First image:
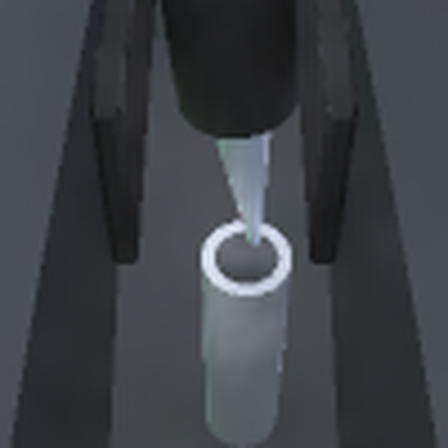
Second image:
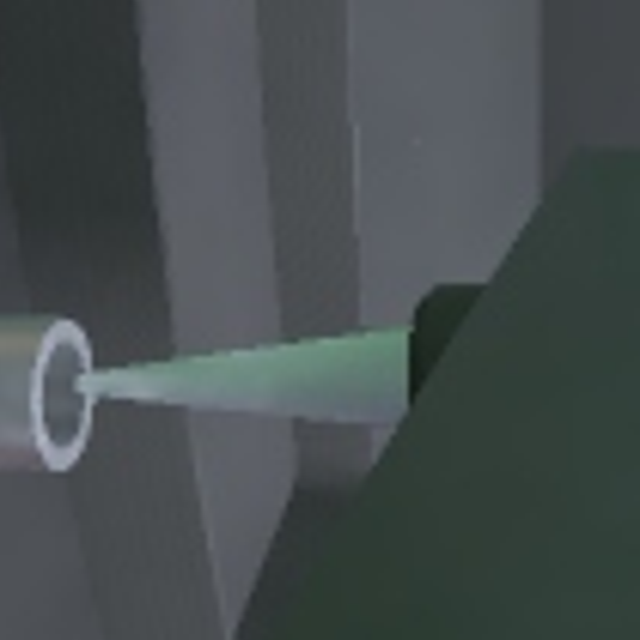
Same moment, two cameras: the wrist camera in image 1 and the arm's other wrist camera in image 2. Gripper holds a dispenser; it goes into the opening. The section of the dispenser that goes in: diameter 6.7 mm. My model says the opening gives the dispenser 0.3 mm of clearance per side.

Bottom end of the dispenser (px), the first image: (254, 240)
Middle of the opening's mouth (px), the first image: (246, 257)
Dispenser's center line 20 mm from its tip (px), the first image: (242, 128)
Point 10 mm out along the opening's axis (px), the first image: (248, 205)
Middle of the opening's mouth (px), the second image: (64, 395)
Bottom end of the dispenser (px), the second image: (80, 383)
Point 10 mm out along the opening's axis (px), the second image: (202, 402)
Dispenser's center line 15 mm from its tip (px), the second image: (285, 380)
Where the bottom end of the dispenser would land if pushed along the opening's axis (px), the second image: (77, 383)
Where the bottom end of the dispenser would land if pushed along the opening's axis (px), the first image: (254, 241)

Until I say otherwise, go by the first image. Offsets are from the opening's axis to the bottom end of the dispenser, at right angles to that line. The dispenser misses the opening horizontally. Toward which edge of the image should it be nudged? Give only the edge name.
left

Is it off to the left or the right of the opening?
right

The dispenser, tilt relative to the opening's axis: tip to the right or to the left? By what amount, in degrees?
Right, 5°

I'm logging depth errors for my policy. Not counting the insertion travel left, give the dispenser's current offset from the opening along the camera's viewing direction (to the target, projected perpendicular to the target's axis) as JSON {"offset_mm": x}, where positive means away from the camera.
{"offset_mm": 2}

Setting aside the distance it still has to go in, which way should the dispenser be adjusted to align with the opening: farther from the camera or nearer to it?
Nearer

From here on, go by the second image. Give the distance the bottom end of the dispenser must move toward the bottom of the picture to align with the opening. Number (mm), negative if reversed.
+1

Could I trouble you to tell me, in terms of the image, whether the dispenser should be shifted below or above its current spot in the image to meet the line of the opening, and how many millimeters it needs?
Below, 1 mm
